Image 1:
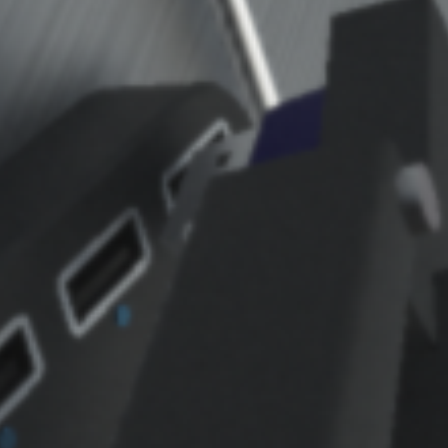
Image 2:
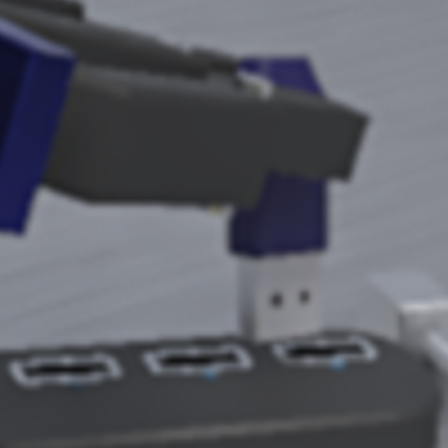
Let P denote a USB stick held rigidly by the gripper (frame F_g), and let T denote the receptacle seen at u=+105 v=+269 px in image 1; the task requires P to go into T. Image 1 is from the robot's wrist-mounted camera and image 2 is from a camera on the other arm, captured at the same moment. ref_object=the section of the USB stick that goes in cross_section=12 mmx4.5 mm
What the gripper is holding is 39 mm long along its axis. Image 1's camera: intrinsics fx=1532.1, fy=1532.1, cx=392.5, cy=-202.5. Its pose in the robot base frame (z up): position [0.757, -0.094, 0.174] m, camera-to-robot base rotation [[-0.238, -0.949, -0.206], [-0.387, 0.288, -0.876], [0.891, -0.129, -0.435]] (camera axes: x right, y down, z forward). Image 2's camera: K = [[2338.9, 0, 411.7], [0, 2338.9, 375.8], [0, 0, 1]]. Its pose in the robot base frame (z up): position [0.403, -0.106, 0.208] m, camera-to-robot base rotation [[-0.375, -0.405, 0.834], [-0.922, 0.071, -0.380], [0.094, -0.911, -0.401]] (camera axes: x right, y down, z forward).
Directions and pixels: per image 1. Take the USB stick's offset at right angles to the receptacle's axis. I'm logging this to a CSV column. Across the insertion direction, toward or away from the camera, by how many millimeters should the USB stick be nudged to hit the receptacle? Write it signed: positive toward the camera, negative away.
10.3
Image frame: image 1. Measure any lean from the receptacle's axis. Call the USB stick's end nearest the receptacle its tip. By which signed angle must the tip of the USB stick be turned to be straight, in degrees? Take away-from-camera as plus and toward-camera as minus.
-8°
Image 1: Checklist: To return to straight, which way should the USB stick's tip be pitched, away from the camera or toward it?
The tip should be pitched 8° toward the camera.
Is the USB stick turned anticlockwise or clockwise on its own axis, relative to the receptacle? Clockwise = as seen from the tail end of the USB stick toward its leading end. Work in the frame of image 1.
Anticlockwise
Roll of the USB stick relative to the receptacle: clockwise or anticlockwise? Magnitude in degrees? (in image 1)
Anticlockwise, 22°
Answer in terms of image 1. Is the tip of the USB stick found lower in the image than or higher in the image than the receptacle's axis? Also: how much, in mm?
Higher, 6.1 mm
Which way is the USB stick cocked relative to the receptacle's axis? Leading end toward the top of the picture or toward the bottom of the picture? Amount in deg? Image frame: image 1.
Down, 13°
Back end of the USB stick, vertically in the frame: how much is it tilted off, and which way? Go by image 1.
13°, up
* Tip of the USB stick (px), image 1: [189, 207]
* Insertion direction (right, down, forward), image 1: [-0.89, 0.13, 0.44]
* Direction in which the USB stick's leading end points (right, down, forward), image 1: [-0.79, 0.38, 0.47]
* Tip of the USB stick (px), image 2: [280, 337]
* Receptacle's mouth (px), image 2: [198, 360]
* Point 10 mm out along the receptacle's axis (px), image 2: [202, 294]
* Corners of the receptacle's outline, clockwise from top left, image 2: [150, 356], [234, 350], [245, 364], [160, 370]
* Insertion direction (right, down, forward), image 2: [-0.09, 0.91, 0.40]
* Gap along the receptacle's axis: 2.7 mm
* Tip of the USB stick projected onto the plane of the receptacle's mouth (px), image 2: [279, 354]
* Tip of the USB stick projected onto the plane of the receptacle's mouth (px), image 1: [168, 207]
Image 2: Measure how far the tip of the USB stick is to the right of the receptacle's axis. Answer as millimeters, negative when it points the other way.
11.2
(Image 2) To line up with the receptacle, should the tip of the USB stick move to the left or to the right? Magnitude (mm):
Left, 11.2 mm
